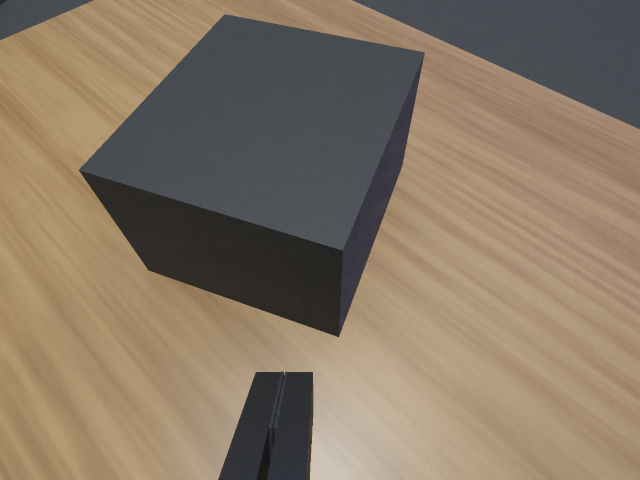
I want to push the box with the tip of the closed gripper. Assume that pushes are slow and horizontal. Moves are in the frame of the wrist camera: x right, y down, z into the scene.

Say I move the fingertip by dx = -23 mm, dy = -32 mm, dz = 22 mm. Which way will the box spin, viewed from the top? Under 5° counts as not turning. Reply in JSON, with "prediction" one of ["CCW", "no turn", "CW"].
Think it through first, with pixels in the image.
The push goes from (285, 390) to (207, 248).
In the image, it goes mostly up.
The center of mass is at (278, 167). Projected to the push's height, it's at (281, 185).
The push's line passes left of the center of mass.
Pushing up, left of the center of mass, turns it clockwise.
Answer: {"prediction": "CW"}
